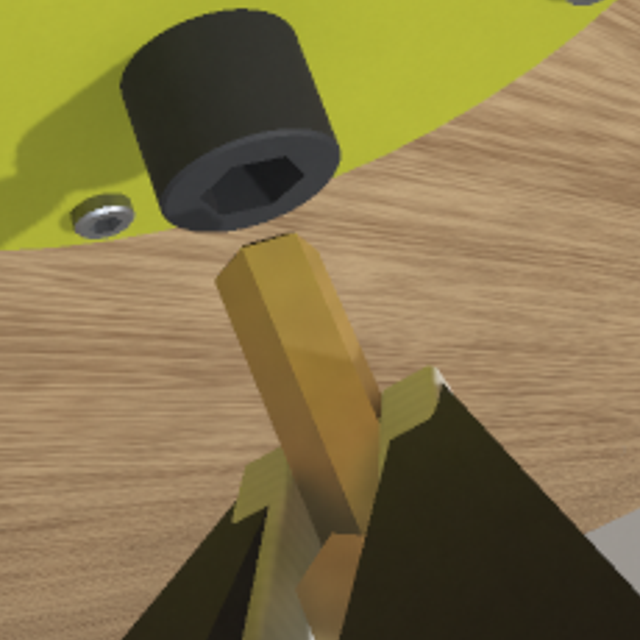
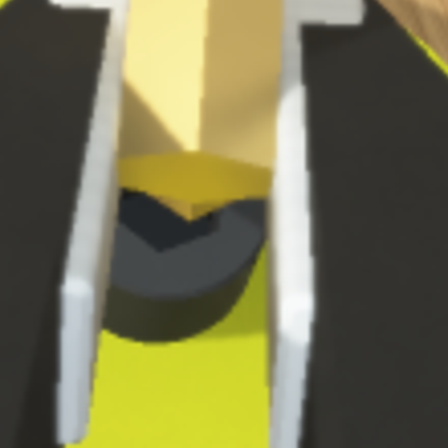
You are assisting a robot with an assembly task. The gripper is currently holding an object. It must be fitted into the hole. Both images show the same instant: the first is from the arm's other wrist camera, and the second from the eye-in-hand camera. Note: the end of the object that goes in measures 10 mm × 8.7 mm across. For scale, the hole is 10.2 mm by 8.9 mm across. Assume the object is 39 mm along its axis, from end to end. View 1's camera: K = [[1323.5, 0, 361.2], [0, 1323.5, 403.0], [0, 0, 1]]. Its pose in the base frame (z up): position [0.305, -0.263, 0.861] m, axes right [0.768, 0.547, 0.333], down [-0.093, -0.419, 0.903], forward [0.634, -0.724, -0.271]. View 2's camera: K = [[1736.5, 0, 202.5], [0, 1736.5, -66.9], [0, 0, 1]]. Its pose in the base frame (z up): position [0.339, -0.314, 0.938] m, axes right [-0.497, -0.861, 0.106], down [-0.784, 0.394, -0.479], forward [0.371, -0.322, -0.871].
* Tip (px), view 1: (264, 260)
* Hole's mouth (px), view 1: (252, 186)
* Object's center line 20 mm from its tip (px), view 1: (346, 453)
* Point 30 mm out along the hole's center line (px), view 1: (362, 488)
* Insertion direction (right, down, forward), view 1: [-0.33, -0.90, 0.27]
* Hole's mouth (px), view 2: (168, 191)
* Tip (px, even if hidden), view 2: (194, 159)
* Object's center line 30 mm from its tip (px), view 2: (206, 8)
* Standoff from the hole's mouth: 7 mm
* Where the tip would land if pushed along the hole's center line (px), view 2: (185, 191)
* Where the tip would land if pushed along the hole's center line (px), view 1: (240, 193)
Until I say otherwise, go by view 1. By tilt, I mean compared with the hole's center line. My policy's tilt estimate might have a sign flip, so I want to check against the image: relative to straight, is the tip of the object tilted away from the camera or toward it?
The tip is tilted away from the camera.
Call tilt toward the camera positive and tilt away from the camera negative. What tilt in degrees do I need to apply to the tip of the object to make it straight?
+5°
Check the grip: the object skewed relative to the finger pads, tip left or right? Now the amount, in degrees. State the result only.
0 deg
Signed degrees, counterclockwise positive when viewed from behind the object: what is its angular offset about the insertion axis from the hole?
+4
